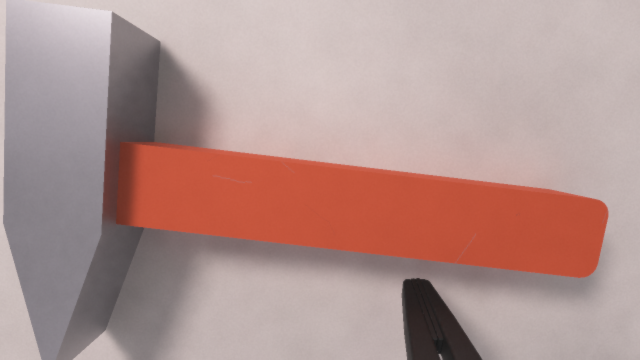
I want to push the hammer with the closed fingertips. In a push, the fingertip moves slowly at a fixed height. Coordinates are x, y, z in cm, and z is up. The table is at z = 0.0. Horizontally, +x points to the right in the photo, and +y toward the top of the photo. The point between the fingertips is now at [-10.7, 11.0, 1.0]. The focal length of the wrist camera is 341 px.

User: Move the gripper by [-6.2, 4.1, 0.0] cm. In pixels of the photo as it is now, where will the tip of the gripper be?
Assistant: [229, 163]

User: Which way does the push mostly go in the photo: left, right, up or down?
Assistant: left

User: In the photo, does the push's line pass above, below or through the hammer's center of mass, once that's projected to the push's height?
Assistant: Above it

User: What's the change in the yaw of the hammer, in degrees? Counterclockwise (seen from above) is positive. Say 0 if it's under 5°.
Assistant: 26

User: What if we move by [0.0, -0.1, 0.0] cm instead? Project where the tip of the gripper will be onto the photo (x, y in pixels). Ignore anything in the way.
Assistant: [414, 287]

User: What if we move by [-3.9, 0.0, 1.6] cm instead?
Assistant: [297, 308]
